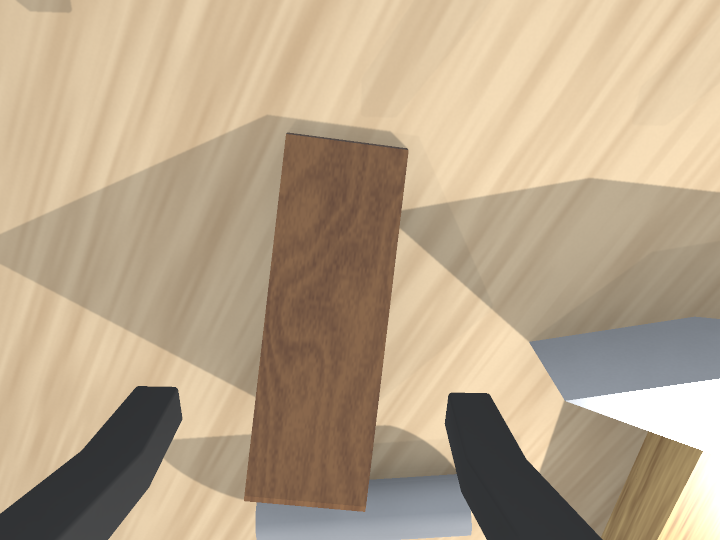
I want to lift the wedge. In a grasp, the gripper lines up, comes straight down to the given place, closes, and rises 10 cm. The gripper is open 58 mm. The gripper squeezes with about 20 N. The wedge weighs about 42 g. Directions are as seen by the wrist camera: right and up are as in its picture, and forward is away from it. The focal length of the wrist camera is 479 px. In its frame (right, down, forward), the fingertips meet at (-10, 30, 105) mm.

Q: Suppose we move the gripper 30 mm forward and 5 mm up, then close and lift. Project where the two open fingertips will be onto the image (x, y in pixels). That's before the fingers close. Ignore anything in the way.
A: (221, 356) and (428, 360)

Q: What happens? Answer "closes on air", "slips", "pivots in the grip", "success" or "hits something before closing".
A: success
